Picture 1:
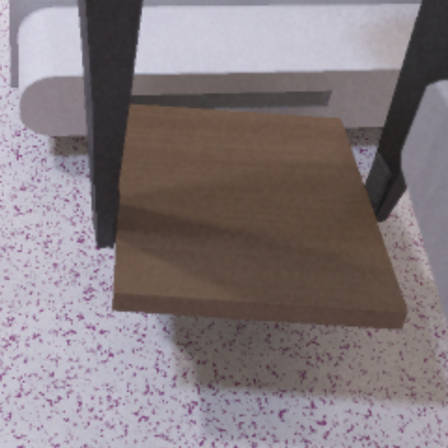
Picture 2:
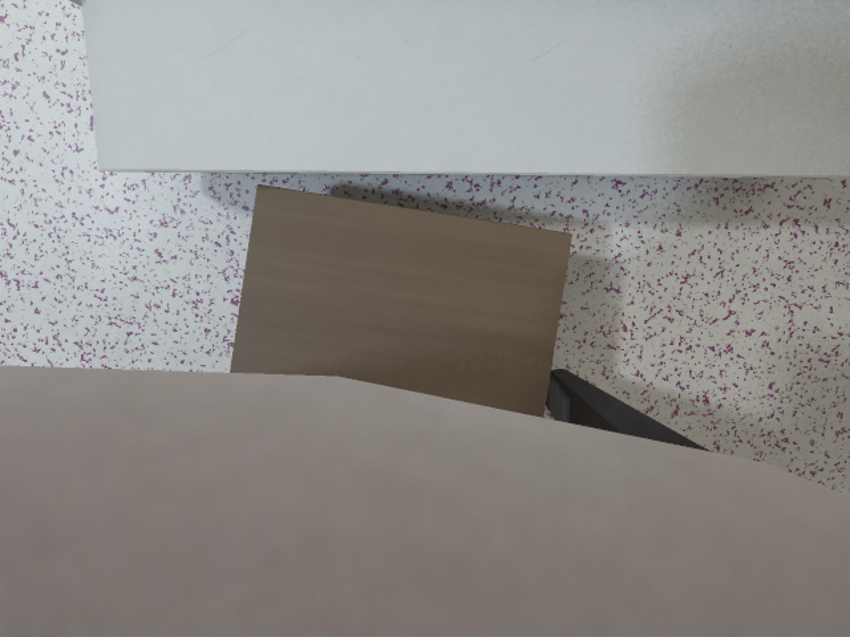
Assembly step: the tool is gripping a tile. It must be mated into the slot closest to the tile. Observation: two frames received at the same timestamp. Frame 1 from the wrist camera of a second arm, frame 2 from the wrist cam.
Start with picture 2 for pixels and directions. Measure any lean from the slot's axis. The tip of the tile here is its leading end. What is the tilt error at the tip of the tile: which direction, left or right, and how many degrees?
Right, 8°
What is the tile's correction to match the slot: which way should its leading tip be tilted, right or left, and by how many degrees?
Left, 8 degrees
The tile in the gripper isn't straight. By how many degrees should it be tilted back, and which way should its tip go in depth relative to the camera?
11°, tip toward the camera
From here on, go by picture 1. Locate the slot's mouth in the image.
[226, 101]
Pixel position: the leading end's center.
[231, 118]
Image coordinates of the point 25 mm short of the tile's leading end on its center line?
[239, 173]
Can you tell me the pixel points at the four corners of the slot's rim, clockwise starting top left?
[119, 95], [332, 90], [326, 106], [118, 112]
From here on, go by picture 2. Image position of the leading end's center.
[415, 211]
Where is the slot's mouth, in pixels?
[416, 174]
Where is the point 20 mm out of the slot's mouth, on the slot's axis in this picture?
[415, 273]
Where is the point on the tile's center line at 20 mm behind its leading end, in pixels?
[401, 308]
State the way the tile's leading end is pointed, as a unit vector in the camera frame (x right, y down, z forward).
[0.15, -0.99, -0.02]
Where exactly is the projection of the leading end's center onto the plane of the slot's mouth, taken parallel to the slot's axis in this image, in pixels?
[416, 174]
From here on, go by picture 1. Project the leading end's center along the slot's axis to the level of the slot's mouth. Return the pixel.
[226, 100]
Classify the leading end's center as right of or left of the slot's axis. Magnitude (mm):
0 mm
